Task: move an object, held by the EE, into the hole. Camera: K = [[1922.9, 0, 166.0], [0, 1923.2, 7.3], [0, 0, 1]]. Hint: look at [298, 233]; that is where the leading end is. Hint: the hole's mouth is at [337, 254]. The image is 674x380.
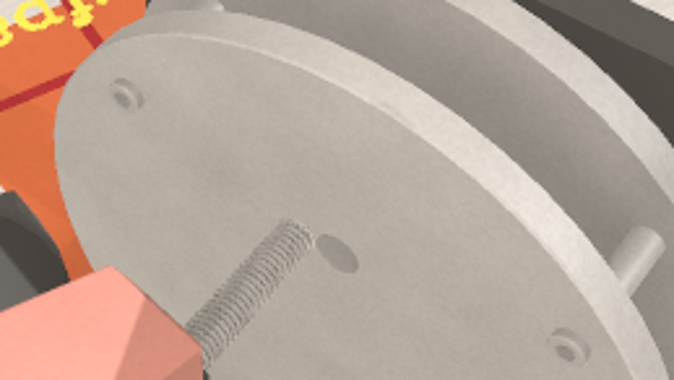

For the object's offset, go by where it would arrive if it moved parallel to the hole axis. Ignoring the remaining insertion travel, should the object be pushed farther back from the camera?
Yes.
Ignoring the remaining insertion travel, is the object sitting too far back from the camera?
No.
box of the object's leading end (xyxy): [280, 216, 315, 249]
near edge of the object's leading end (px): [305, 224]
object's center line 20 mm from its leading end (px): [208, 333]
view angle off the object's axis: 60°
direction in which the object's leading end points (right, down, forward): [0.61, -0.58, 0.53]
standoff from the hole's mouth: 7.0 mm
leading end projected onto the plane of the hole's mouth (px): [327, 199]
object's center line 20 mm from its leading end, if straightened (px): [209, 334]
